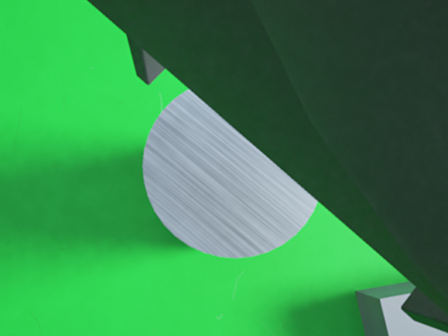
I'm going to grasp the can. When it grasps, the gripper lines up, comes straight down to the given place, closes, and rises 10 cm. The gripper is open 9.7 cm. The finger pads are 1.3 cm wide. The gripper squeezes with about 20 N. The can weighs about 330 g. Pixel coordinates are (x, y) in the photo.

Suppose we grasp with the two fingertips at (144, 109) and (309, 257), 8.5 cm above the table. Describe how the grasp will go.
It's held firmly, and lifts cleanly.
